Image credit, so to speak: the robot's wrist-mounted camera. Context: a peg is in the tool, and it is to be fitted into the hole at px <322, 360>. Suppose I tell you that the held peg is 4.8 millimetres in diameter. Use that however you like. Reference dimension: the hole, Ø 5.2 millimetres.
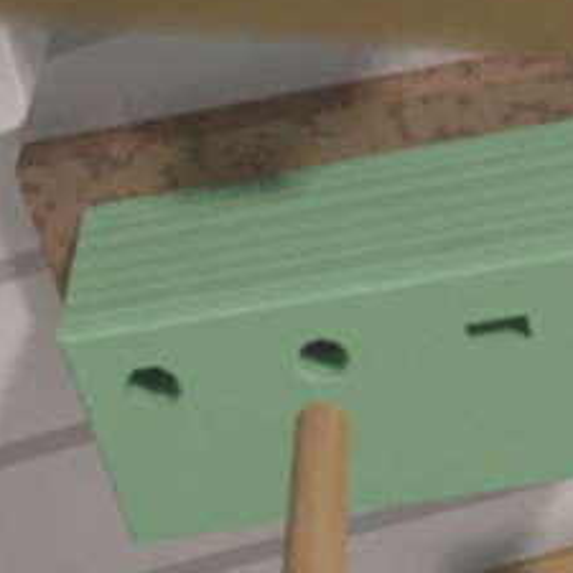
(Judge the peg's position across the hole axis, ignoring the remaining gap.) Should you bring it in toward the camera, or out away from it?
Out away from it
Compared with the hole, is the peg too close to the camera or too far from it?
Too close
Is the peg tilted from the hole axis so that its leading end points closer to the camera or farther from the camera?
Farther
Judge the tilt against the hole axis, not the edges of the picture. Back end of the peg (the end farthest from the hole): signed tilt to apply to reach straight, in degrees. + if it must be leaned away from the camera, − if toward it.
5°
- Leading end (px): x=322, y=425
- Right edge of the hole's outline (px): x=348, y=360
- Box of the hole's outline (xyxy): [297, 340, 348, 380]
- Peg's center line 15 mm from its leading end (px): x=315, y=547
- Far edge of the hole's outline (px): x=322, y=380
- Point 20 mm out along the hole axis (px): x=323, y=509
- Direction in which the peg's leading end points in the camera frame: [0.09, -0.37, 0.92]
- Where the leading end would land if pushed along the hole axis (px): x=321, y=263
